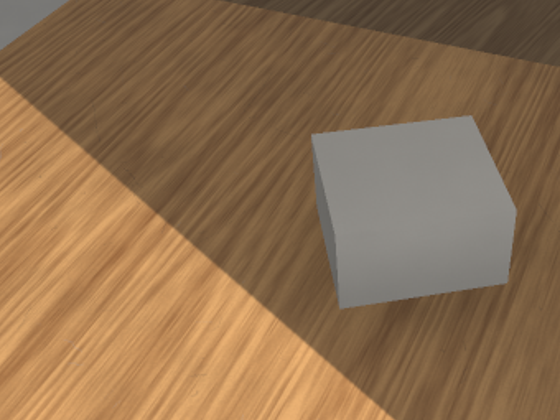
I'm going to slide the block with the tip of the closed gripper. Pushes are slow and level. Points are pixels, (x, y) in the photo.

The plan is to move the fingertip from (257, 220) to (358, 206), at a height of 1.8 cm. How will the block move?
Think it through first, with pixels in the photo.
In the photo, it goes mostly right.
The center of mass is at (408, 208). Projected to the push's height, it's at (408, 201).
The push's line passes through the center of mass.
Pushing right, through the center of mass, slides it with almost no turn.
Answer: It slides along with almost no turn.
